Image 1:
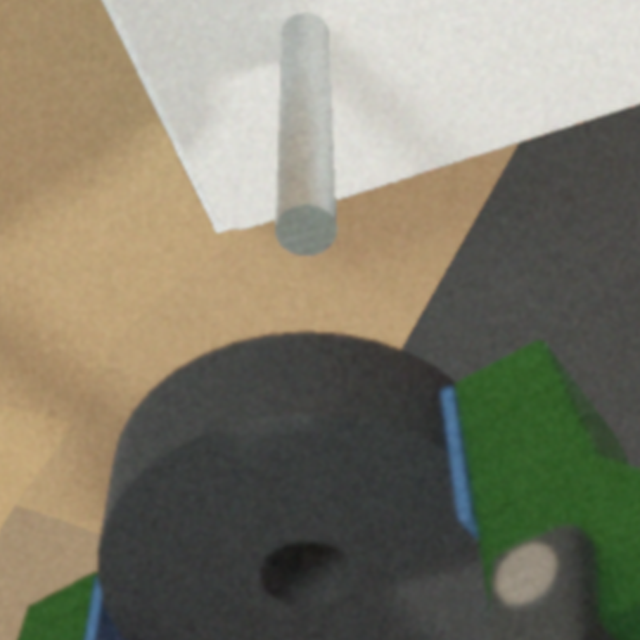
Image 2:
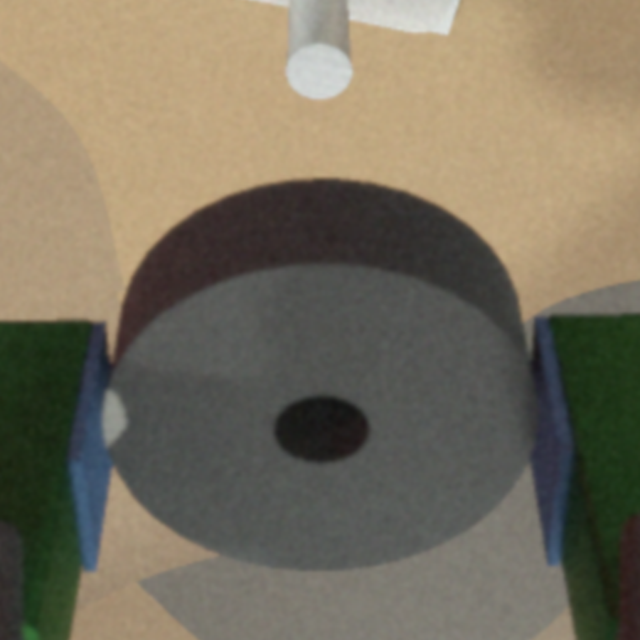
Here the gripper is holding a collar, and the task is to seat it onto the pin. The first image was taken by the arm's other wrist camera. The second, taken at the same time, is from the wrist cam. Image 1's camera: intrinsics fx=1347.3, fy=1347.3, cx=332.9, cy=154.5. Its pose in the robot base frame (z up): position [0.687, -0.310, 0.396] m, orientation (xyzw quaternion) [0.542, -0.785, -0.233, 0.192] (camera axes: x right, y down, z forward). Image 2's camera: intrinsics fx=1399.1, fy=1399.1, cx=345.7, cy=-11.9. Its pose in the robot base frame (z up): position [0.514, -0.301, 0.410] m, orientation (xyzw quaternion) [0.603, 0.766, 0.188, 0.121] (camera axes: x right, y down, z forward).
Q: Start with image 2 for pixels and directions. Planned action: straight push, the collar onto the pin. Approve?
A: Yes. It's lined up and straight, so slide it straight on.
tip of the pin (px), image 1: x=306, y=230
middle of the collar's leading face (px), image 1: x=307, y=483
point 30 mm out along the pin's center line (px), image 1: x=306, y=393
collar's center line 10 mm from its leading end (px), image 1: x=307, y=565
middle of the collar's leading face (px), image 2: x=321, y=334
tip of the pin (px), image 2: x=319, y=71
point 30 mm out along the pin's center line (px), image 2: x=320, y=241
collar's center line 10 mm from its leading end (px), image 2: x=321, y=419
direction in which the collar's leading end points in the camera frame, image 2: [-0.02, -0.51, 0.86]
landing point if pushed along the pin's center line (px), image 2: x=319, y=71
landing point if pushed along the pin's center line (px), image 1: x=305, y=230
